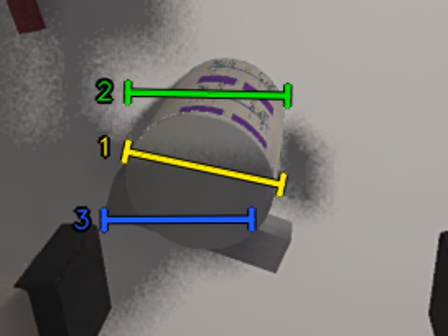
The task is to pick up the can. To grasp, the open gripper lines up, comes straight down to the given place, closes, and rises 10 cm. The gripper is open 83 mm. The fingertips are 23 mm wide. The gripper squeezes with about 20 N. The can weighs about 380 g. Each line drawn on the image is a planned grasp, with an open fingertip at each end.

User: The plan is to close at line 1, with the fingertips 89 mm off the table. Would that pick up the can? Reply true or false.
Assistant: true
